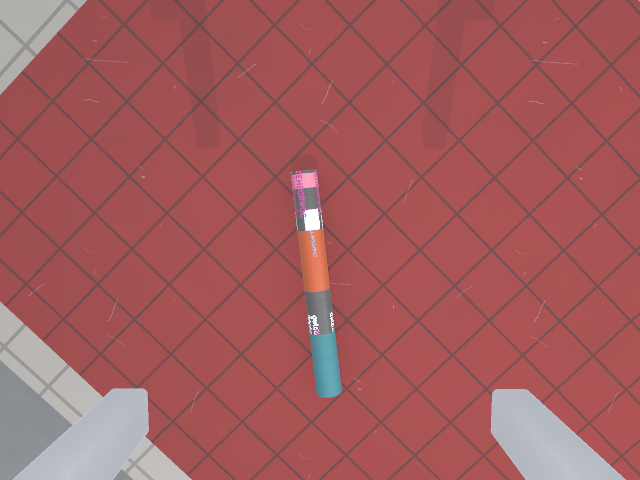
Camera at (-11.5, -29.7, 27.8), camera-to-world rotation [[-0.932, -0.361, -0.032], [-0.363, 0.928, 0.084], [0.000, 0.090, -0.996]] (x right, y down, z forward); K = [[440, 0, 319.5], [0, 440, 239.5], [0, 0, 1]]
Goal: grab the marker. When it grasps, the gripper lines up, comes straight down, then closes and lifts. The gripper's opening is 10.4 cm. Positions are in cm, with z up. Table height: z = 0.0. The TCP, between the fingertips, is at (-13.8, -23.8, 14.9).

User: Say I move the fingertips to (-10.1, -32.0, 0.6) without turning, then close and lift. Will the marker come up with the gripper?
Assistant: No
